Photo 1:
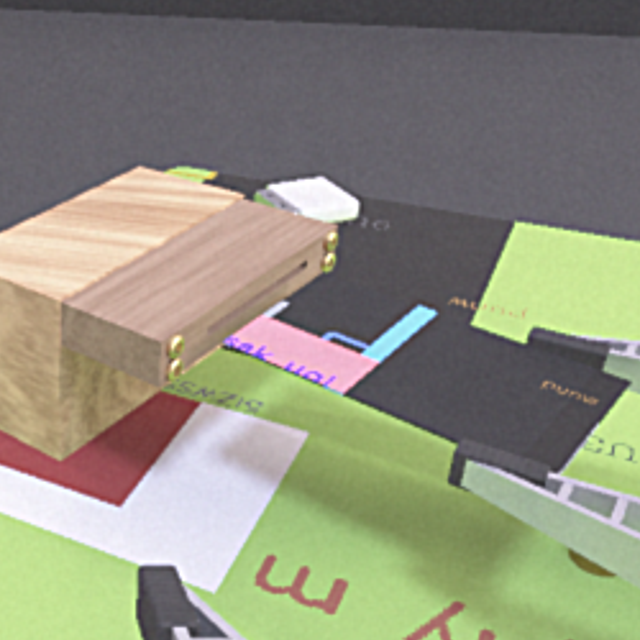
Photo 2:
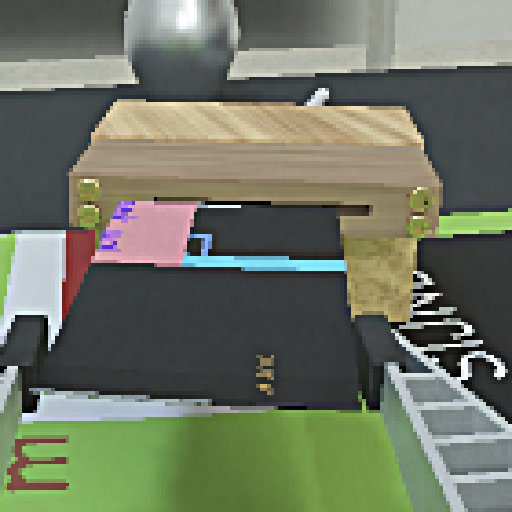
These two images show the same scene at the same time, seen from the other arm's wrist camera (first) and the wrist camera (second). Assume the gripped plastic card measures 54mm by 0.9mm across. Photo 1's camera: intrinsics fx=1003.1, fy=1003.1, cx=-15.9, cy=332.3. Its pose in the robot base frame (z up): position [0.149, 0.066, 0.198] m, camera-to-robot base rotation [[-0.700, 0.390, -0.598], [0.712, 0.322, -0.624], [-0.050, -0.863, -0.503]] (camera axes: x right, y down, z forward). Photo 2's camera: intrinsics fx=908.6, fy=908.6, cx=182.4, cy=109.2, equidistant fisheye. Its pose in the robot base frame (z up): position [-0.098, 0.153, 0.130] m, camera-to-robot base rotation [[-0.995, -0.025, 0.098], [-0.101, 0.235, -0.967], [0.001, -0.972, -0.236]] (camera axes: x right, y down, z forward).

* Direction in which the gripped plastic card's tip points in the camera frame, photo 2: [0.11, -0.27, 0.96]
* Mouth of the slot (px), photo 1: (259, 296)
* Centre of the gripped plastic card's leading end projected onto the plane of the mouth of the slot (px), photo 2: (230, 193)
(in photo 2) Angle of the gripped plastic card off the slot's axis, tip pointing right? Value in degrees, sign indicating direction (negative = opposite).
0
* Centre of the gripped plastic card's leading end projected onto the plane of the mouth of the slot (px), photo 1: (245, 296)
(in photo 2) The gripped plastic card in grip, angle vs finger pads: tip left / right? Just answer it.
Right
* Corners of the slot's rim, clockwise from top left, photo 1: (207, 328), (307, 259), (306, 268), (206, 337)
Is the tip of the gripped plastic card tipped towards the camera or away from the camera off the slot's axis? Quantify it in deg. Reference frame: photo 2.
2° towards
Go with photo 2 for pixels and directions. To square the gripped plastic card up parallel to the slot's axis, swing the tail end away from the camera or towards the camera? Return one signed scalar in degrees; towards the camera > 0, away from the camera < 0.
2
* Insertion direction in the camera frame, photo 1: [-0.71, -0.32, 0.62]
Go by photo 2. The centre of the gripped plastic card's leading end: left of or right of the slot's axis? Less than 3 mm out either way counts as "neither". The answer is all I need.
Left
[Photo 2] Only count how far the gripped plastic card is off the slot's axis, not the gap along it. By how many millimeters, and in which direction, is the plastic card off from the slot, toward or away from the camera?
3.0 mm toward the camera
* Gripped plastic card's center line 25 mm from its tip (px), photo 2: (221, 248)
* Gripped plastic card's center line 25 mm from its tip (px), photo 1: (356, 337)
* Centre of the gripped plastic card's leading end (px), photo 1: (275, 306)
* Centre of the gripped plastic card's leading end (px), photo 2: (228, 206)
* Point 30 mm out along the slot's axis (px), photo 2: (259, 252)
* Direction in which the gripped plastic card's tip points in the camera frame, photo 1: [-0.71, -0.36, 0.61]
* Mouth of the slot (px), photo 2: (262, 207)
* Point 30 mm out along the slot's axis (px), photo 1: (352, 328)
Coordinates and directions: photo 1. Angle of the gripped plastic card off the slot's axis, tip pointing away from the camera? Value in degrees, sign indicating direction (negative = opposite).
-1
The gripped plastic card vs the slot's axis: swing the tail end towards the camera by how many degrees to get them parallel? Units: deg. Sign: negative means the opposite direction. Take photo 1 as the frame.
1
